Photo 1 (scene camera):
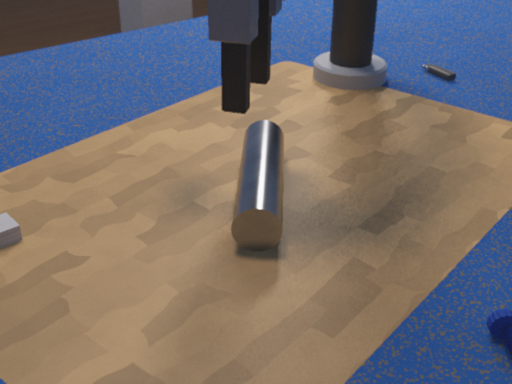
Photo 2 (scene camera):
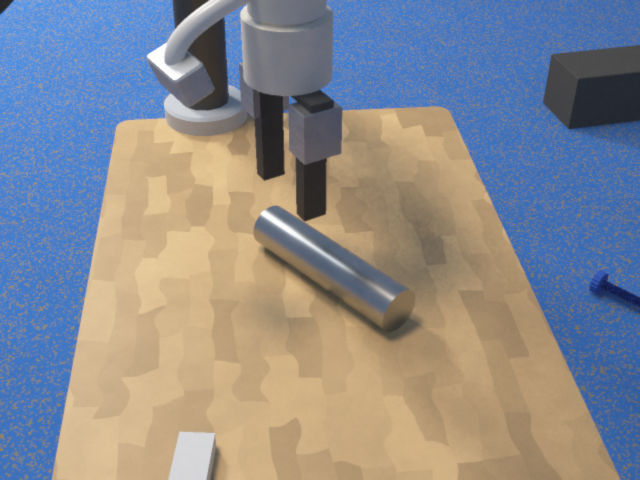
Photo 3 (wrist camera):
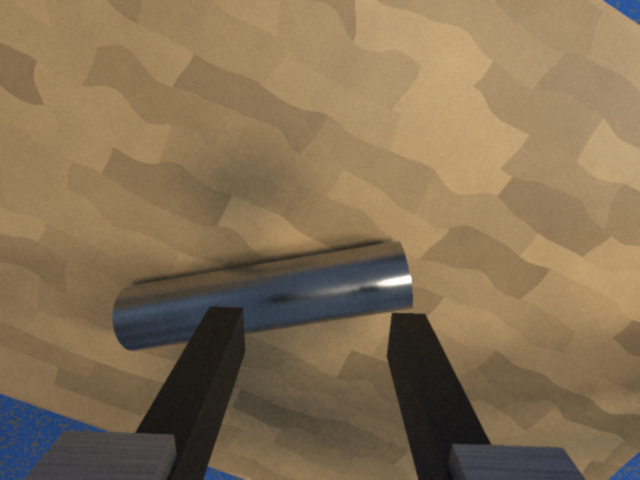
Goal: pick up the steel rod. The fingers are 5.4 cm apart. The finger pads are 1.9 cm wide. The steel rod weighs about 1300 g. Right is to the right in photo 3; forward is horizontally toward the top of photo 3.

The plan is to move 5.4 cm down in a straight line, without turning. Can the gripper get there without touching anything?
No
